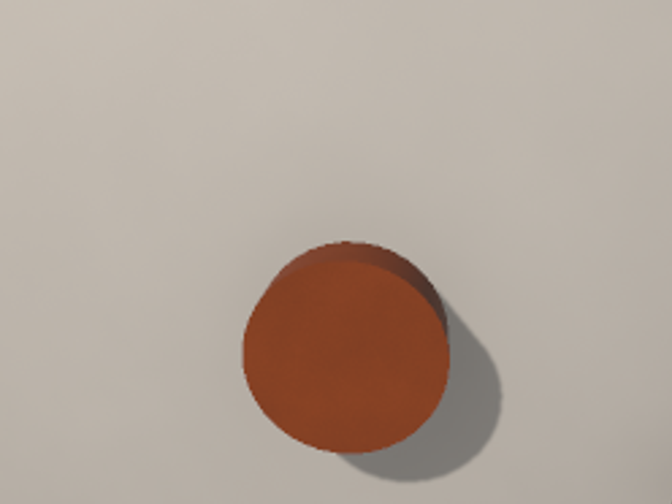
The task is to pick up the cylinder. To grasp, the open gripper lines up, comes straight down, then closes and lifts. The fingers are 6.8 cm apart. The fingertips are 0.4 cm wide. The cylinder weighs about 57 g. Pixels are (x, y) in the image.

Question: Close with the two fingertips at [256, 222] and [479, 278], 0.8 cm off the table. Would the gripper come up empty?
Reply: Yes.
